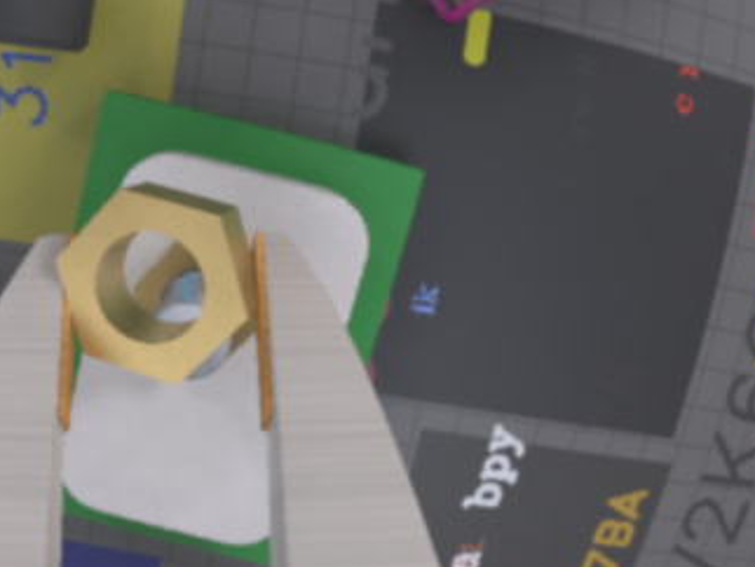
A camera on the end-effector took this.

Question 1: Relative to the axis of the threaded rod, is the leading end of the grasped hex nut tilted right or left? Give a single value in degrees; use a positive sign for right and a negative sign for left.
10

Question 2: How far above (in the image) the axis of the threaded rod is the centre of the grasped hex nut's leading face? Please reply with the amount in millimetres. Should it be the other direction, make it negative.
18

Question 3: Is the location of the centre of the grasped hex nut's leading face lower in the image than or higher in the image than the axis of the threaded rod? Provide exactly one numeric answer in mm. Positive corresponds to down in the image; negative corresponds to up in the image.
-18
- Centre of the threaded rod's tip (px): (189, 341)
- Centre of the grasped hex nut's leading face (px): (173, 271)
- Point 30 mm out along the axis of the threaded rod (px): (174, 398)
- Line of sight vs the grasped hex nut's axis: 18°
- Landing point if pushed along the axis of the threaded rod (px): (183, 248)
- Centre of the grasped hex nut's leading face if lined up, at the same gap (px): (180, 376)
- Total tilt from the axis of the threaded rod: 10°
